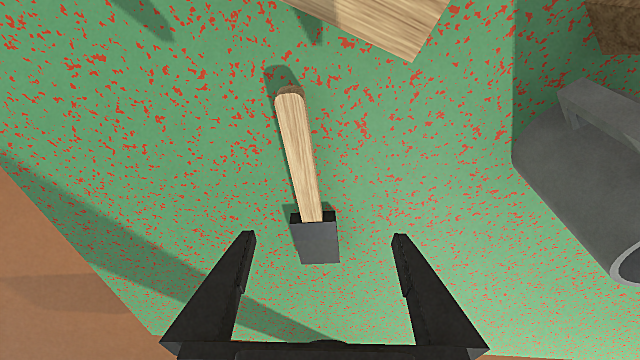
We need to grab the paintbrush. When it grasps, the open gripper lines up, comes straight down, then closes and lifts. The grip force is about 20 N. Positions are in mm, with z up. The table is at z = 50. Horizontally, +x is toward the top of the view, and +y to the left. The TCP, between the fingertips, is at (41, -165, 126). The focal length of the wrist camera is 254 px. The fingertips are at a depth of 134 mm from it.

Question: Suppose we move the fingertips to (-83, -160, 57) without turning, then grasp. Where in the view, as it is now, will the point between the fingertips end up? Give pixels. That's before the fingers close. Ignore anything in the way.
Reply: (318, 252)

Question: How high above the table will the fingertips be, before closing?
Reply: 7 mm

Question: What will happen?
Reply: It's held firmly, and lifts cleanly.

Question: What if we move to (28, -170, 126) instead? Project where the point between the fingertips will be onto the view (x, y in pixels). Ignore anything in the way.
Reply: (332, 250)

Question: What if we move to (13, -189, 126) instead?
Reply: (363, 264)

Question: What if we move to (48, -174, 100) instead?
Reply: (340, 192)

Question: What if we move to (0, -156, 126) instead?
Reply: (310, 275)
